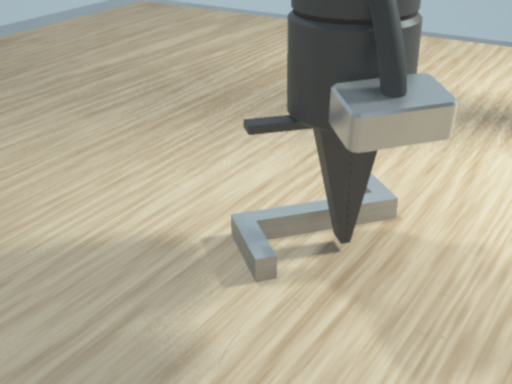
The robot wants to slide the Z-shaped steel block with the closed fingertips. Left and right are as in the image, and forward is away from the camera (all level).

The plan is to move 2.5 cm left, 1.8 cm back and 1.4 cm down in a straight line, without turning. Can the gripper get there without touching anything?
No.
